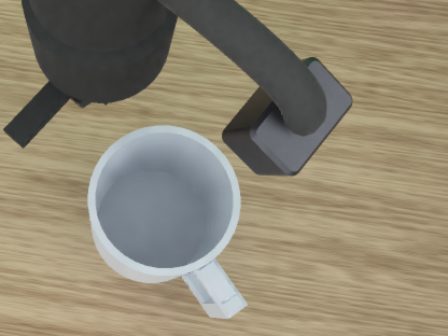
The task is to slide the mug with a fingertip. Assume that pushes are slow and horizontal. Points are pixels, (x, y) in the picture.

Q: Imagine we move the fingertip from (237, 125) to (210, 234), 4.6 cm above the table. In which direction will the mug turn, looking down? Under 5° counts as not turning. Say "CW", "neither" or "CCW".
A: CW
